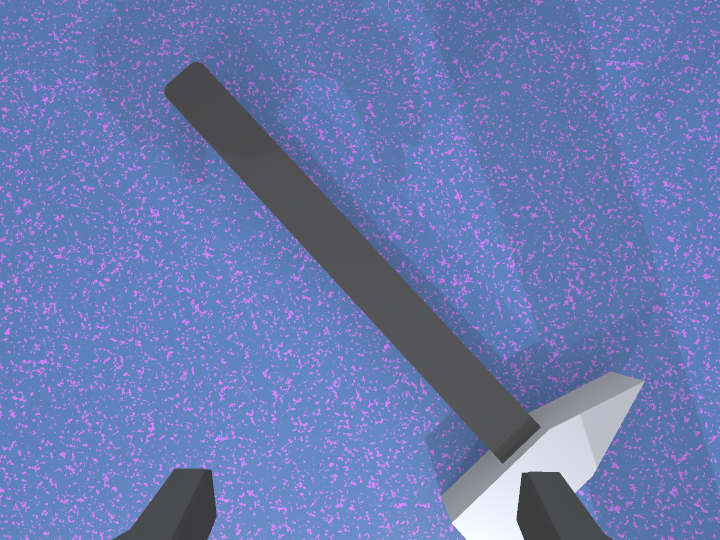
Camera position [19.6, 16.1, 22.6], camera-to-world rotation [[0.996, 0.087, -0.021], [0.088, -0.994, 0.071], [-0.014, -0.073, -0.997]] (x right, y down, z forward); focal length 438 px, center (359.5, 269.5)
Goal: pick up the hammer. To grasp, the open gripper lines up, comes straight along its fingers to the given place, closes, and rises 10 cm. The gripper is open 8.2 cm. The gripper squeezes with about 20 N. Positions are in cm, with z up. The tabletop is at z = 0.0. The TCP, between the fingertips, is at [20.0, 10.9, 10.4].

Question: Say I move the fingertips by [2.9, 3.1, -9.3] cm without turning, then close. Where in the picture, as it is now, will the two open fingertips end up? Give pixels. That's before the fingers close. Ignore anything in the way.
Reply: [346, 348] and [515, 349]

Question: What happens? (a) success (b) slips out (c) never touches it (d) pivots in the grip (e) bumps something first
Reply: d

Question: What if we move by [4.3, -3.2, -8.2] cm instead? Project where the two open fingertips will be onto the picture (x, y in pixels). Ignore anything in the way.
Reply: [364, 494] and [546, 496]

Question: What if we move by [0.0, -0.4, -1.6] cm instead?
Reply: [231, 484] and [499, 487]

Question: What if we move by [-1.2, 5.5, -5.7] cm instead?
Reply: [248, 292] and [448, 292]
